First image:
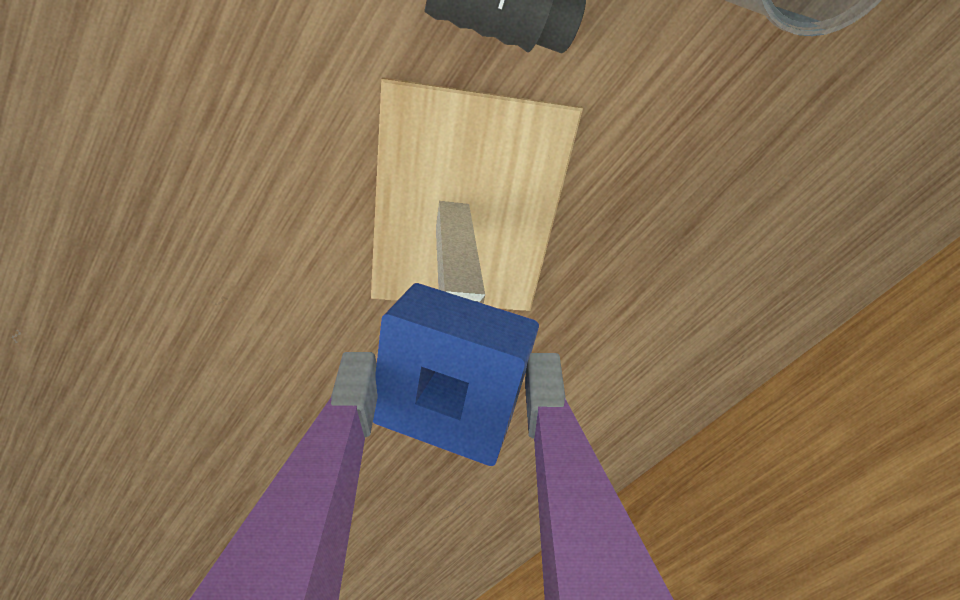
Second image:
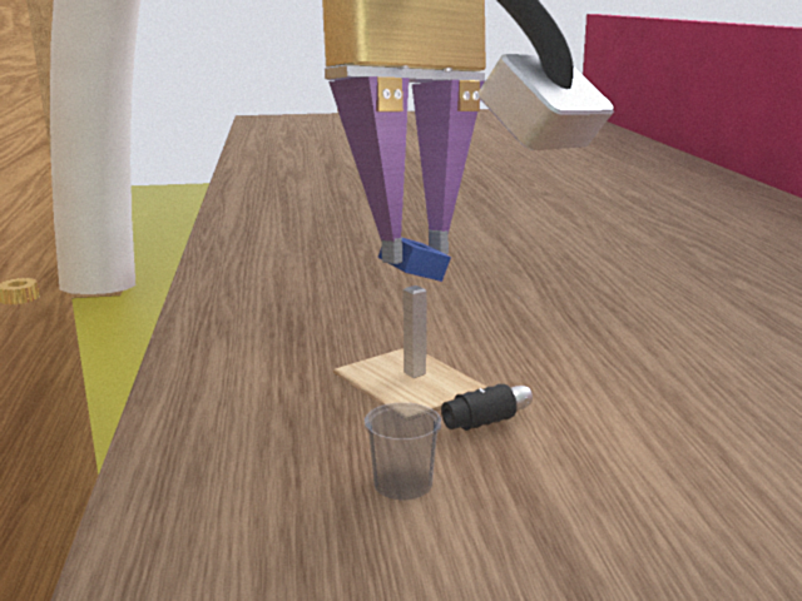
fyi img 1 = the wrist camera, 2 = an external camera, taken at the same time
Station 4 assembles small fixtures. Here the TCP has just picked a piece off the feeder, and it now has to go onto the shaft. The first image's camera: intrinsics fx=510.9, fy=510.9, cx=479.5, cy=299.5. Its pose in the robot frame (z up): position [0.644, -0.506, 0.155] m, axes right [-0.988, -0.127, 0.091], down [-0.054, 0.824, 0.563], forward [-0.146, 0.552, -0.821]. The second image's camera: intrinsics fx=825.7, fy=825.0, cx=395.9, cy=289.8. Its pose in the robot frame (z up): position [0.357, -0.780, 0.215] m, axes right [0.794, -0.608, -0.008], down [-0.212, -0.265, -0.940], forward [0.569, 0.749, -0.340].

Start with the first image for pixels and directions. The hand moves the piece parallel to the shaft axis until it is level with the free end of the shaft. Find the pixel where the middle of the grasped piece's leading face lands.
(461, 327)
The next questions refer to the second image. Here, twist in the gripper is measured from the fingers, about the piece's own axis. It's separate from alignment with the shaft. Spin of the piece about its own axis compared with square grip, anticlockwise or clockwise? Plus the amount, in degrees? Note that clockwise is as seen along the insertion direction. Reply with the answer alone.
Clockwise, 11°
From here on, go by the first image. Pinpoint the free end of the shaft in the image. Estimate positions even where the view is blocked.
(462, 312)
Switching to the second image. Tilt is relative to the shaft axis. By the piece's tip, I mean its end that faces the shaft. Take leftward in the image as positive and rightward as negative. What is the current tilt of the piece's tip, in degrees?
20°
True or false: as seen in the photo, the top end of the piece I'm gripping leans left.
False
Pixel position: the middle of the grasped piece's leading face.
(409, 269)
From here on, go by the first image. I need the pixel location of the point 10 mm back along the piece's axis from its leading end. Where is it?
(449, 380)
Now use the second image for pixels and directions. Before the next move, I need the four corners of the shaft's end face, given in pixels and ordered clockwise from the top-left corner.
(406, 287), (416, 285), (423, 288), (413, 291)
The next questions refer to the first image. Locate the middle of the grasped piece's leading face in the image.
(463, 354)
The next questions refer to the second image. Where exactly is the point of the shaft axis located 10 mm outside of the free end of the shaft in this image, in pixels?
(414, 271)
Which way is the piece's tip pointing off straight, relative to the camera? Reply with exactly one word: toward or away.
toward
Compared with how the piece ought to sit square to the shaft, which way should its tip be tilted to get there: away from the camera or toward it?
Away from the camera
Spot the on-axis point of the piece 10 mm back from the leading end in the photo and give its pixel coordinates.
(415, 253)
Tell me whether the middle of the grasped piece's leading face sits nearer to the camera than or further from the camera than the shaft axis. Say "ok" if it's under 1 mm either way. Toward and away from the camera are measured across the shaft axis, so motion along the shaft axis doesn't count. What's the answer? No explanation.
Further
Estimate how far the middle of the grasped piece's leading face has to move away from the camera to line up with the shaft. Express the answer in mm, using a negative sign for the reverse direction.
-3.4
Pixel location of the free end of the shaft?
(414, 288)
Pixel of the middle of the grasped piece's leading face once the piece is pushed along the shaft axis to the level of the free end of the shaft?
(409, 286)
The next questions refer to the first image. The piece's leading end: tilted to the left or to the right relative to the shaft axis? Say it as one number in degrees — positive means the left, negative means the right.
-21
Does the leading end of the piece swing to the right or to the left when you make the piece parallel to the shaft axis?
Left
